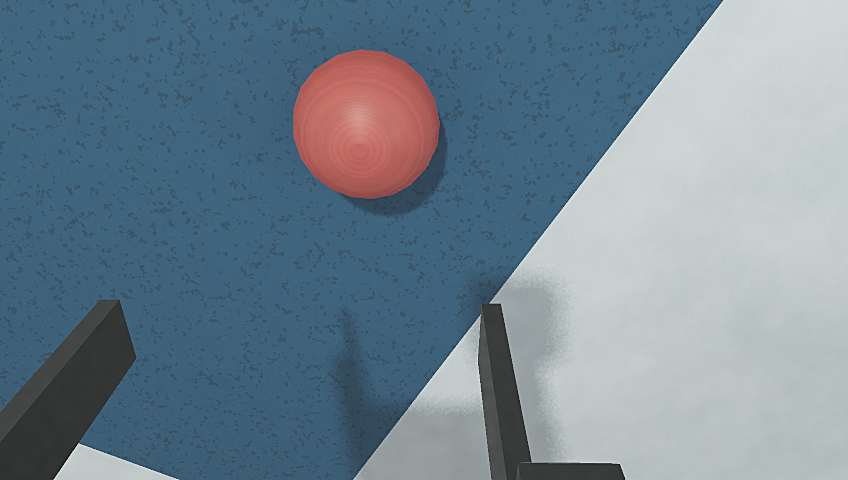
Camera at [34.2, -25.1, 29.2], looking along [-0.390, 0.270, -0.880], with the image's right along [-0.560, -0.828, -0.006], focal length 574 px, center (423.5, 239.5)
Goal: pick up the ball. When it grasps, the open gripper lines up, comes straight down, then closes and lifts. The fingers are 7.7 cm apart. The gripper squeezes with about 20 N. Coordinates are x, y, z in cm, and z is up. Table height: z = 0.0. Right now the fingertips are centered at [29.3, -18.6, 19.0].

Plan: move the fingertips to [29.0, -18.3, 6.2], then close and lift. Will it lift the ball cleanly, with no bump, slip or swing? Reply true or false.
false
